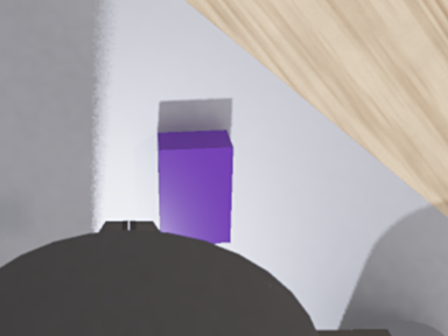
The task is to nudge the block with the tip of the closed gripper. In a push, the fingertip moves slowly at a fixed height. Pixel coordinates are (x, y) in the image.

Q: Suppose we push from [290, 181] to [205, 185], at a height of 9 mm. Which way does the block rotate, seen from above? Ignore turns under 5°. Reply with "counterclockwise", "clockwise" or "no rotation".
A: no rotation
